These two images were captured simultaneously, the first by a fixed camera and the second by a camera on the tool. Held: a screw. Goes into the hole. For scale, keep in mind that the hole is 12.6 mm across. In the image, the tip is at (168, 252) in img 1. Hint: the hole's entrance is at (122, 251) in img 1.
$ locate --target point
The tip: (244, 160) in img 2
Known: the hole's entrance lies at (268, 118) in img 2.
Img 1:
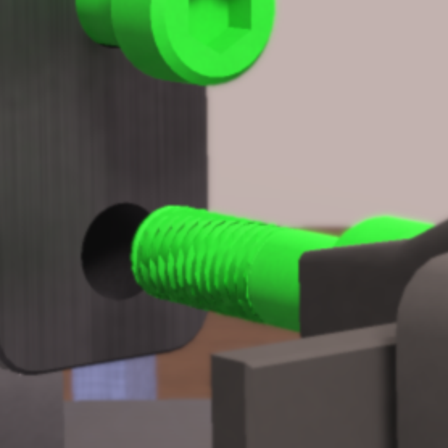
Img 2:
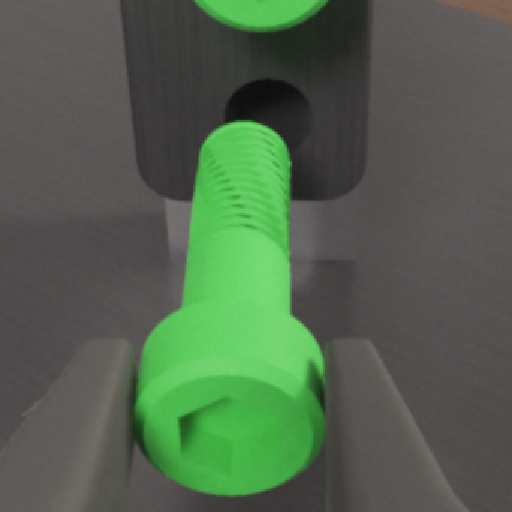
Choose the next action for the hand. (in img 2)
Shift the screw 3.0 mm right and 1.9 mm away from the camera. Then guide it straight in.
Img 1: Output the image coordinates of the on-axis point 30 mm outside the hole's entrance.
(264, 283)
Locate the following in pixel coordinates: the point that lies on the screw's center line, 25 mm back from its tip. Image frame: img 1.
(293, 279)
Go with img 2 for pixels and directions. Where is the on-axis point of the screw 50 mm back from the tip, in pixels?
(228, 436)
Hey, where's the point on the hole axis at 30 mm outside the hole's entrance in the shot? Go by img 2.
(264, 243)
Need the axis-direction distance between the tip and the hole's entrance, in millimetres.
14.4 mm
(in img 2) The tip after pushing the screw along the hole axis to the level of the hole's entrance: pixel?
(247, 105)
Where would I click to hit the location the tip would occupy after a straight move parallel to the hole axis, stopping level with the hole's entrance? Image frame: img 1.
(103, 237)
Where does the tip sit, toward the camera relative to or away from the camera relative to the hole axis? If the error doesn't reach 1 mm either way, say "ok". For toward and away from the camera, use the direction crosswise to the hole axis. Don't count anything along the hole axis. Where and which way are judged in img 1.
toward
